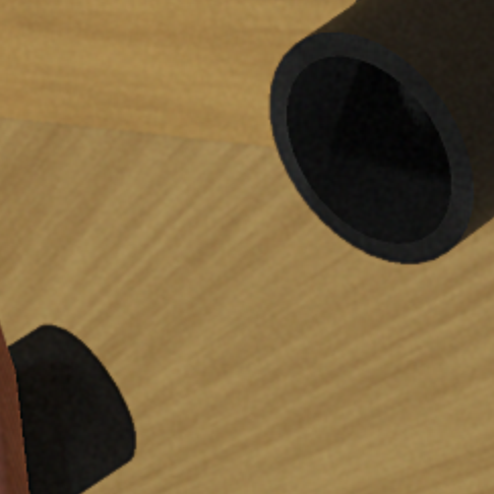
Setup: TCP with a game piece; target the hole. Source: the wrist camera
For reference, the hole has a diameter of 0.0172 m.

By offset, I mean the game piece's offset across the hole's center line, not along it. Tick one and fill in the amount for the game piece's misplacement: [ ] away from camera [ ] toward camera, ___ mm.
Away from camera, 10 mm
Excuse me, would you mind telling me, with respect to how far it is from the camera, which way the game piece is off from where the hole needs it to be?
Too far from the camera
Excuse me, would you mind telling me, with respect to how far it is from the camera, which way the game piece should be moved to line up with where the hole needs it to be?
Nearer the camera
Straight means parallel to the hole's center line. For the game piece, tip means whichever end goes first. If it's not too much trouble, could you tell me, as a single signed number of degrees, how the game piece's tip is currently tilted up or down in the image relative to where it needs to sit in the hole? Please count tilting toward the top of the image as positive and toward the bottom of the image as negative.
-3°
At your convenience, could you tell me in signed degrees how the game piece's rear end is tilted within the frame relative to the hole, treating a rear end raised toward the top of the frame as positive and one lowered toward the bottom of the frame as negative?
+3°
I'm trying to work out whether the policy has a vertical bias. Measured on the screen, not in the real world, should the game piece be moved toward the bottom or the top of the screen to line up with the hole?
Top
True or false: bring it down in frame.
False
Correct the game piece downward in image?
No
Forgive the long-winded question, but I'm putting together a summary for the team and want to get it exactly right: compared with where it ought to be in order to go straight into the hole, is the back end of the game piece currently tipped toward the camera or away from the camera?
Away
